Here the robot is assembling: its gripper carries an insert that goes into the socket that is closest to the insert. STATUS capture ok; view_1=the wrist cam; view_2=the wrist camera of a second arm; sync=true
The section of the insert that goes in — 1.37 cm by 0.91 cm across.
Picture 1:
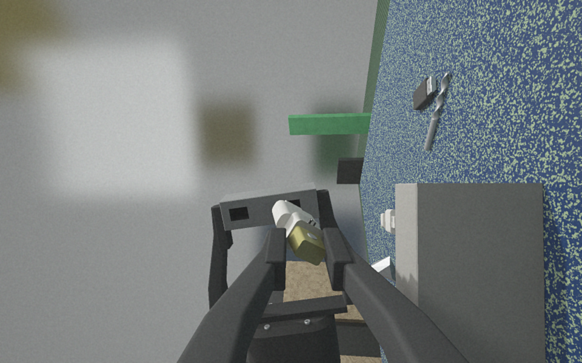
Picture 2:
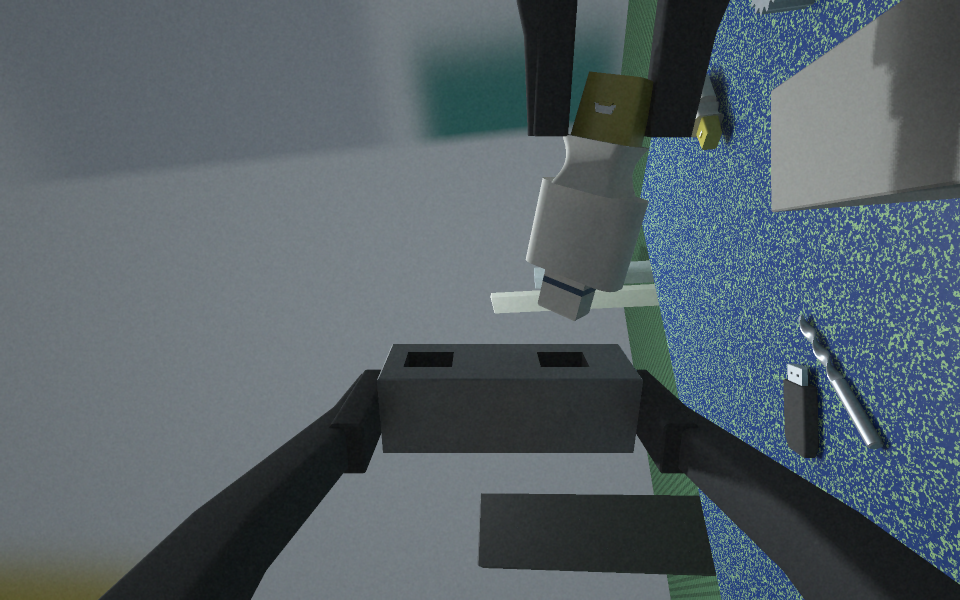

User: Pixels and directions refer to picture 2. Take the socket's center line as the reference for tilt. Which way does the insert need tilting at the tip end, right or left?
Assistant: Right
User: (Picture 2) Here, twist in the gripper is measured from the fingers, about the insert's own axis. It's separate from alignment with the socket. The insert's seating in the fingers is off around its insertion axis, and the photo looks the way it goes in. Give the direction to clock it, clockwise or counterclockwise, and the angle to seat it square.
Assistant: counterclockwise, 31°
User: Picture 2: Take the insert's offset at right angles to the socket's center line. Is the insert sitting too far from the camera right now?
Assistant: Yes
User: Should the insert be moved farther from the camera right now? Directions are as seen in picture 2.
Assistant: No
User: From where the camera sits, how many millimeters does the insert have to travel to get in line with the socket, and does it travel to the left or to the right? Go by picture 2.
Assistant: 0.8 mm, to the right
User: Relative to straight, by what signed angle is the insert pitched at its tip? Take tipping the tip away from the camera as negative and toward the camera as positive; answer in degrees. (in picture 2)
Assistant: -2°
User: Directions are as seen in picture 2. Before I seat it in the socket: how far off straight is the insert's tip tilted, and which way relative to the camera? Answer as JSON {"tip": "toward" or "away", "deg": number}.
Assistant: {"tip": "away", "deg": 2}
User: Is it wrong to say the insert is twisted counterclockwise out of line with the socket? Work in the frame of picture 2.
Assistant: Yes
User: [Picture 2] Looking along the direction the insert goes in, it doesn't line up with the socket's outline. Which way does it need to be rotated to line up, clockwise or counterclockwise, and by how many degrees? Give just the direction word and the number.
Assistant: counterclockwise 39
